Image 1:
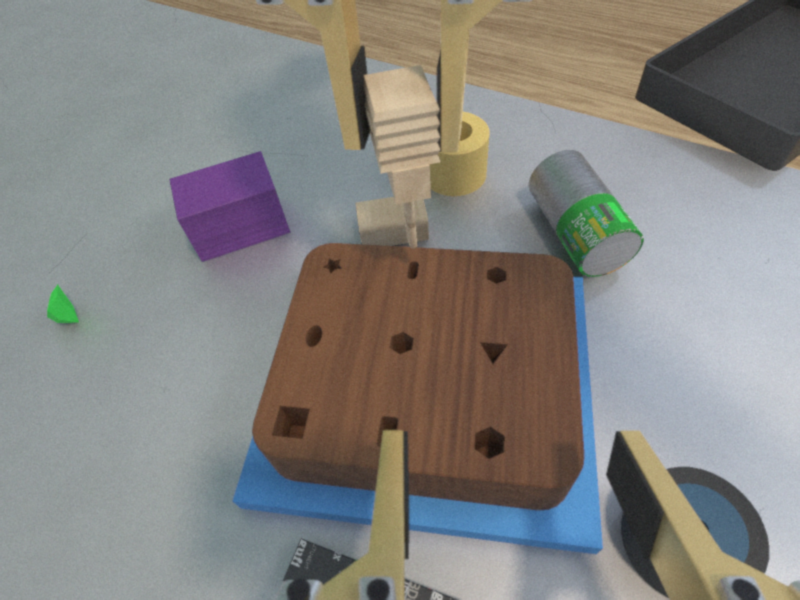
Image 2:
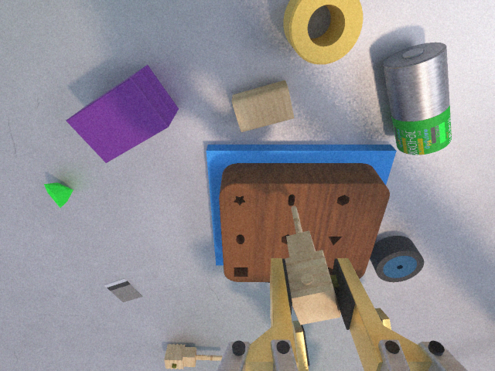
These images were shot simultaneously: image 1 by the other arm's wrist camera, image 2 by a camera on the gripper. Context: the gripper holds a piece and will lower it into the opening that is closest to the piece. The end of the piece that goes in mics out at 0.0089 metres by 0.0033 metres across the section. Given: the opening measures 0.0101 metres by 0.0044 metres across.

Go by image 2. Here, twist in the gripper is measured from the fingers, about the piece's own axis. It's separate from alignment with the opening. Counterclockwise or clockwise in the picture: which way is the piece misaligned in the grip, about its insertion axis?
counterclockwise
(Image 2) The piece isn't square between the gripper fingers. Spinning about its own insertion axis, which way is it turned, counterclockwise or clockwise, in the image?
counterclockwise
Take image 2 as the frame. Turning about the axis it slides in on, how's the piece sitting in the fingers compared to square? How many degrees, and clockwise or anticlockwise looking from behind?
19 degrees anticlockwise
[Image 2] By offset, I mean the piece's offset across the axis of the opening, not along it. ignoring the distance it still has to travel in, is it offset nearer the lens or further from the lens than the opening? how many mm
nearer the lens, 3.0 mm
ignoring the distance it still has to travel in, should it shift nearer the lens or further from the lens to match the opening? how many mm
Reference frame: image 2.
further from the lens, 3.0 mm
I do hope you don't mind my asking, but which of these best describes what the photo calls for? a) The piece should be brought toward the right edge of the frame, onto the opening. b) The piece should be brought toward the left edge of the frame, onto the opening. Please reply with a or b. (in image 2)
b
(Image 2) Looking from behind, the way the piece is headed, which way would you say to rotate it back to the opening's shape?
Clockwise.
